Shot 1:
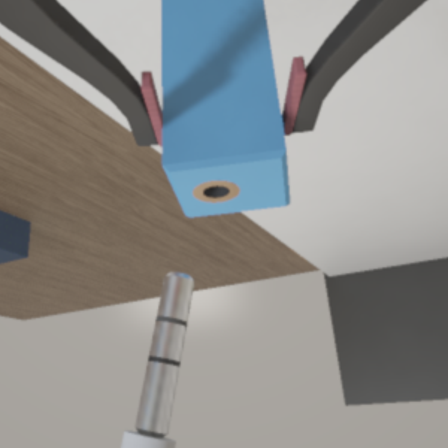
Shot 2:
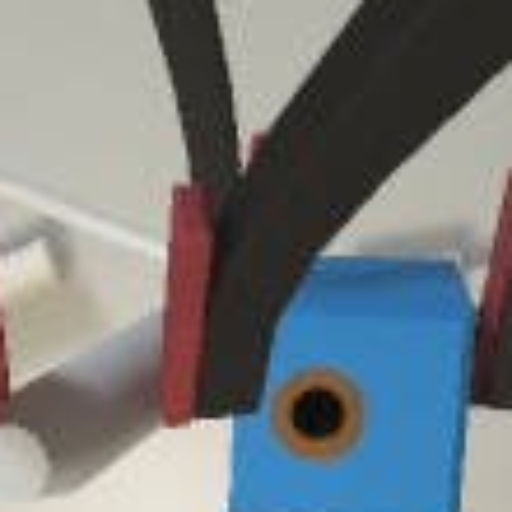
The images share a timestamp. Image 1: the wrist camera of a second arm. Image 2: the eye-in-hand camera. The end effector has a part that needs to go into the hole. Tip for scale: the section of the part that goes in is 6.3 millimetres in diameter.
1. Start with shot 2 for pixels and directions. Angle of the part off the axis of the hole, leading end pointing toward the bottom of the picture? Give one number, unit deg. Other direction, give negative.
-4.6
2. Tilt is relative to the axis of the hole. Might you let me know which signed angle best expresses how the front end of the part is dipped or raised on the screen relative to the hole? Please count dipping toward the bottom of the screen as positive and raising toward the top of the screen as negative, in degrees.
-4.6°
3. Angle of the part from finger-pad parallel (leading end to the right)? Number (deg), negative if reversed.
24.9
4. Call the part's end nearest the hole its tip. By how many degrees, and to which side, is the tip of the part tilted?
13.2° to the right
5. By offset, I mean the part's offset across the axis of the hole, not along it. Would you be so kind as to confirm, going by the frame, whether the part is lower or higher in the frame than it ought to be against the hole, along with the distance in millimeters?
Higher, 18.9 mm
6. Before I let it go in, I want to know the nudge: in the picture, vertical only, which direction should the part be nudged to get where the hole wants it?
Down
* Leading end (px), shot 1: (180, 275)
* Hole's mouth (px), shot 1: (216, 191)
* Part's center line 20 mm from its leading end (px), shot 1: (161, 378)
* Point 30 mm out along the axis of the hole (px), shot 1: (224, 306)
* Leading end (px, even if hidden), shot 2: (262, 295)
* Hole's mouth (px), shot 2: (317, 414)
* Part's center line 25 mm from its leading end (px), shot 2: (189, 344)
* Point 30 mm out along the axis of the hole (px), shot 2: (310, 465)
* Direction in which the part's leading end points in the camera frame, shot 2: [0.44, -0.29, 0.85]
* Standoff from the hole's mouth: 28.3 mm
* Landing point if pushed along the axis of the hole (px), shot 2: (275, 267)
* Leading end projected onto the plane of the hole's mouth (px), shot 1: (177, 158)
